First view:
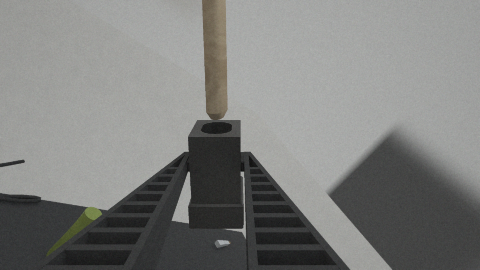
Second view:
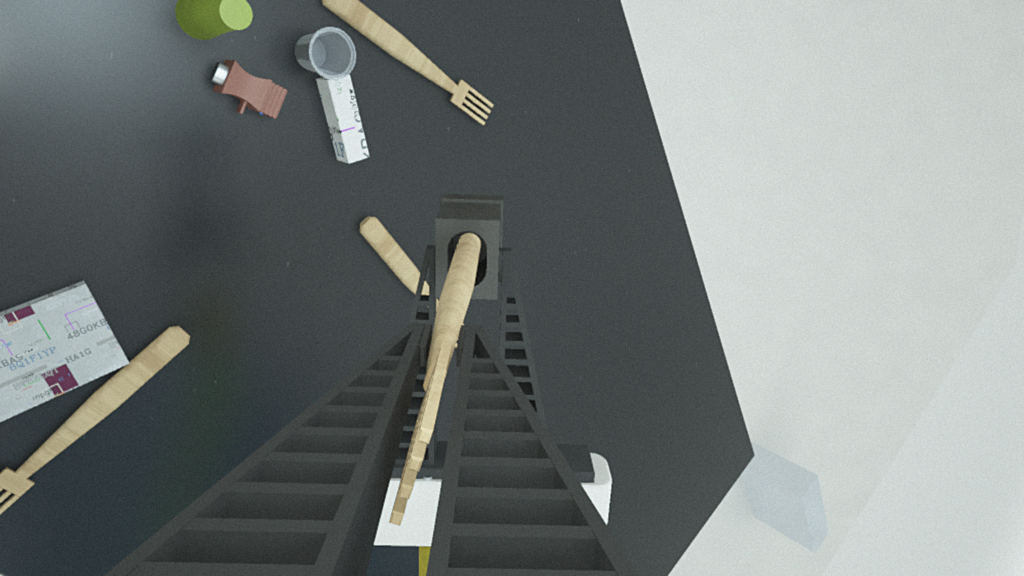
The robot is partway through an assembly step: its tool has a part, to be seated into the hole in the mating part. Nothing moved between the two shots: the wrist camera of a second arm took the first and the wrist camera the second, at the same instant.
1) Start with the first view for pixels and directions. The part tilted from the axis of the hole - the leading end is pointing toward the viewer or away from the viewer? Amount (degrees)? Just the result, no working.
1° toward
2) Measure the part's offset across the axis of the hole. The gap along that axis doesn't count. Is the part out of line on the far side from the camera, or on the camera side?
On the far side from the camera, 4.7 mm.
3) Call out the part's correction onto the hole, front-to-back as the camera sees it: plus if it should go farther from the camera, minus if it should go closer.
-4.7 mm
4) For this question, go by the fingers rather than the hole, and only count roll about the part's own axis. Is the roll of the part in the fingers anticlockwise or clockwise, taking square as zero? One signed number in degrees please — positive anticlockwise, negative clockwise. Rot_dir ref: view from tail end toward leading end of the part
-17
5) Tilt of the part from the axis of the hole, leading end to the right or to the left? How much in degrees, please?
0°
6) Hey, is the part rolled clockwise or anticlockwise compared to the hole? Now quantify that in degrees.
17° clockwise
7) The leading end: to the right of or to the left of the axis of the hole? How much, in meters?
0.0004 m right
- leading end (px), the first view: (217, 118)
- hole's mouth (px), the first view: (216, 127)
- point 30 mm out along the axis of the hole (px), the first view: (215, 70)
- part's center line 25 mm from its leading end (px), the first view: (216, 71)
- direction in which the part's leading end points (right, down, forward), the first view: [0.01, 0.96, 0.27]
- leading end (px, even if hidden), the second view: (466, 251)
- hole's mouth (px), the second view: (467, 259)
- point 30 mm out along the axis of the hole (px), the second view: (463, 281)
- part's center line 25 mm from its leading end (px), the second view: (462, 267)
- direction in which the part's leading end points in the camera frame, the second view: [-0.01, -0.28, 0.96]
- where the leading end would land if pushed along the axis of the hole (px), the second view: (467, 248)
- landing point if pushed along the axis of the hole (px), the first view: (217, 125)
